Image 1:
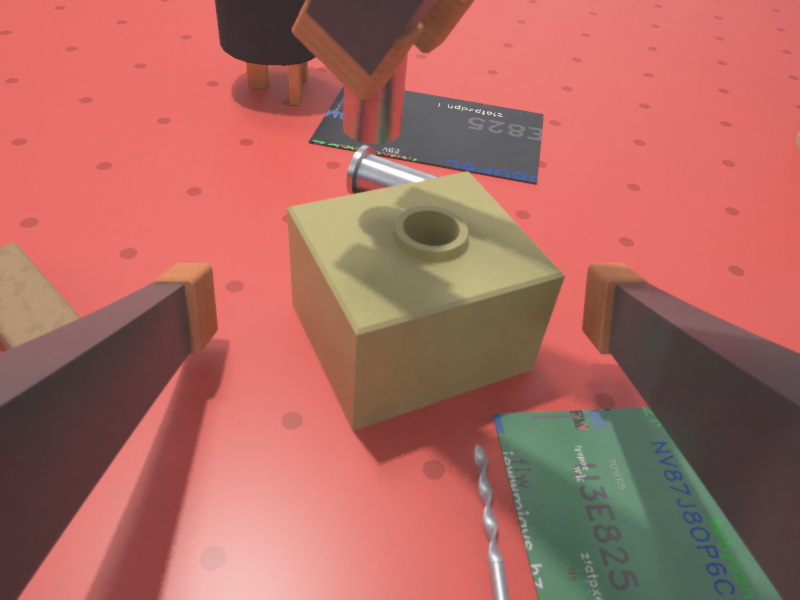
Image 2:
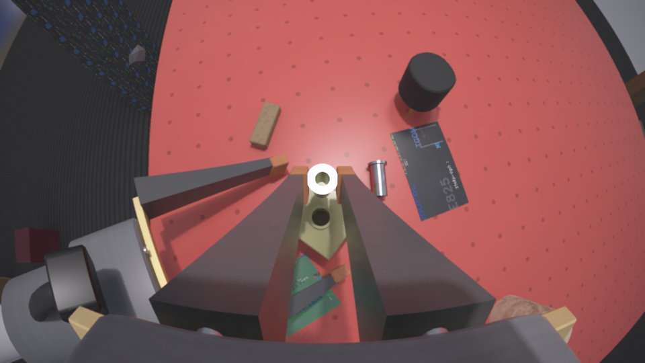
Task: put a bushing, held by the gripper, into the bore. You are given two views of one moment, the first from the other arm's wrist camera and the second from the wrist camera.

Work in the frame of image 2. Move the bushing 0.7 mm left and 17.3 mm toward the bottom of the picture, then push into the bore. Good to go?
Yes. It's already straight, so go ahead.
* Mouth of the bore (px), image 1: (431, 227)
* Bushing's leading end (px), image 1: (372, 128)
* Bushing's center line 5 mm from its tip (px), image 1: (373, 107)
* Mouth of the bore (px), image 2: (320, 217)
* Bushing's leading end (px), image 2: (321, 188)
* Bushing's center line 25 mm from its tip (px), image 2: (322, 180)
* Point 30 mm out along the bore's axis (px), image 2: (320, 213)
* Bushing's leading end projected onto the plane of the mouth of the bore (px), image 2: (321, 193)
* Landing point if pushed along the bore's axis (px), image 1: (368, 200)
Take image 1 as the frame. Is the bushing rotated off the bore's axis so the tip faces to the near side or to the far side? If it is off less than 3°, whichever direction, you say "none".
none
